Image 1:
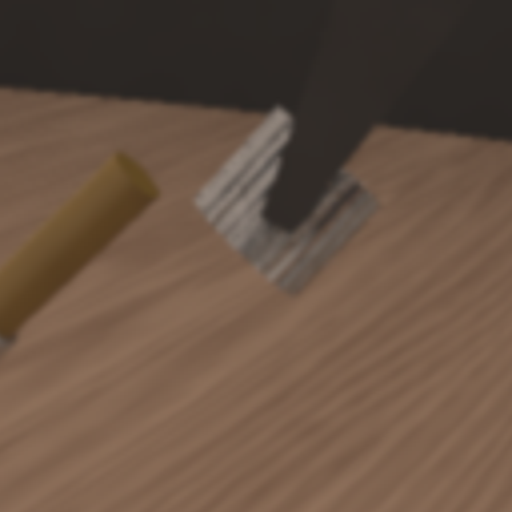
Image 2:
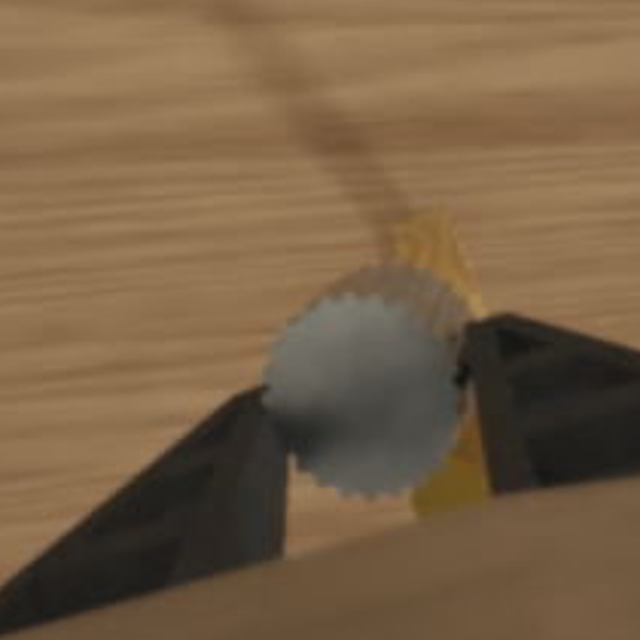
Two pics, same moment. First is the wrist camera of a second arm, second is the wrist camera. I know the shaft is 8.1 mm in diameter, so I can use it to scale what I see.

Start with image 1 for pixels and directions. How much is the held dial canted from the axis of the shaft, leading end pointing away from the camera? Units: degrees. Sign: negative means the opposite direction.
-9
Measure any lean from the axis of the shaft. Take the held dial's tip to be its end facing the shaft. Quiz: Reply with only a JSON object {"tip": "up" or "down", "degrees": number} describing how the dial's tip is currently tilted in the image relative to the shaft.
{"tip": "down", "degrees": 4}
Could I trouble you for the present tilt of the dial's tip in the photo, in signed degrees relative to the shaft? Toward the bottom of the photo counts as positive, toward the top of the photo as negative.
+4°
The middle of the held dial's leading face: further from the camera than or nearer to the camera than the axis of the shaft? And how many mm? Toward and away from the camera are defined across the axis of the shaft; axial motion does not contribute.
further, 0.9 mm
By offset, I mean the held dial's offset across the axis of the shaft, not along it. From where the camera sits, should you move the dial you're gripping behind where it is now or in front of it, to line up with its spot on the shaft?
In front
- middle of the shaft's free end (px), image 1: (137, 174)
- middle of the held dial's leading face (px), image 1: (245, 247)
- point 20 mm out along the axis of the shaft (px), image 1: (246, 68)
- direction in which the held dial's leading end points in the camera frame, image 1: [-0.64, 0.72, 0.27]
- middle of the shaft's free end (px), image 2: (449, 496)
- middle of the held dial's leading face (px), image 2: (395, 348)
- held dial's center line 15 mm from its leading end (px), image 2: (362, 393)
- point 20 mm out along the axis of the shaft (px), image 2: (444, 568)
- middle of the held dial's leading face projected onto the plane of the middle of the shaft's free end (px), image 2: (398, 342)
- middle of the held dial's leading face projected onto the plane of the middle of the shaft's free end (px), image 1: (224, 267)
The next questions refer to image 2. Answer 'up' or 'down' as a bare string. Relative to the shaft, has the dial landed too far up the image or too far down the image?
up
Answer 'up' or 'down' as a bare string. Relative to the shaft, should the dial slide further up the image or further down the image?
down
